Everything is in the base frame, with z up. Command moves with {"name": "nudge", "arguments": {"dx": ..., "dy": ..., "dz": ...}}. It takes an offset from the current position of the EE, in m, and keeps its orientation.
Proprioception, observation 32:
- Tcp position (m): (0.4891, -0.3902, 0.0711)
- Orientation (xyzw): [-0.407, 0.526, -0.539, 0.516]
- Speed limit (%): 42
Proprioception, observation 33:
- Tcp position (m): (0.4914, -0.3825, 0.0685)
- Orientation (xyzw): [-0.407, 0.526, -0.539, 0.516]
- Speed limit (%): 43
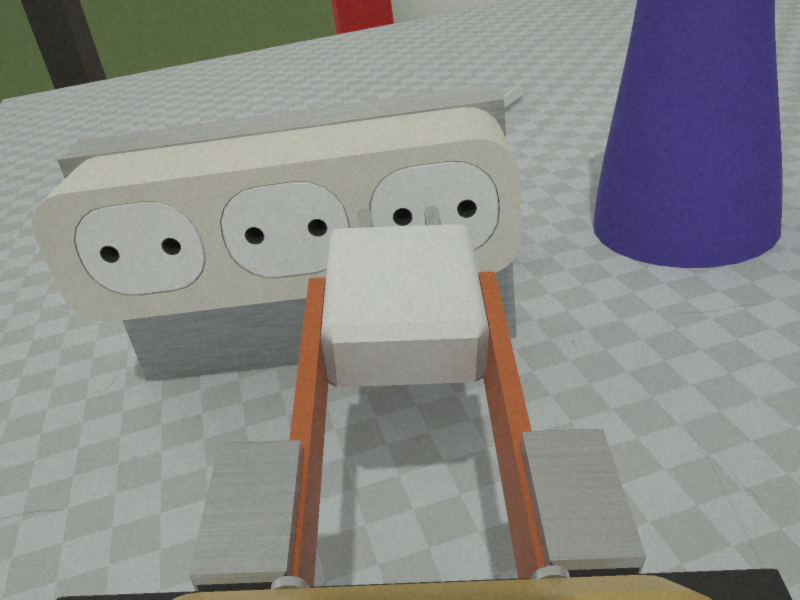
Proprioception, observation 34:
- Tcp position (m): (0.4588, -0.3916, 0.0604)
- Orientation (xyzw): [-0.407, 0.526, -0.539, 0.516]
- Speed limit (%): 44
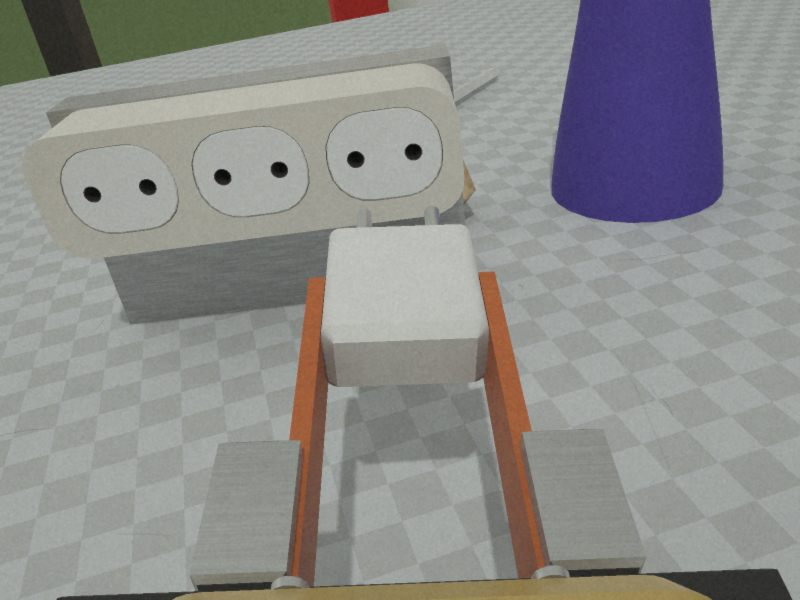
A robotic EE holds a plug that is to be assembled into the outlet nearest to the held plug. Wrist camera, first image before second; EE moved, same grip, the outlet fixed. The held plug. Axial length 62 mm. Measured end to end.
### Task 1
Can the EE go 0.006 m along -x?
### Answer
{"name": "nudge", "arguments": {"dx": -0.0060, "dy": 0.0000, "dz": 0.0000}}

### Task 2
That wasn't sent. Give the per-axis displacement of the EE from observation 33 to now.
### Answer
(-0.0326, -0.0091, -0.0081)
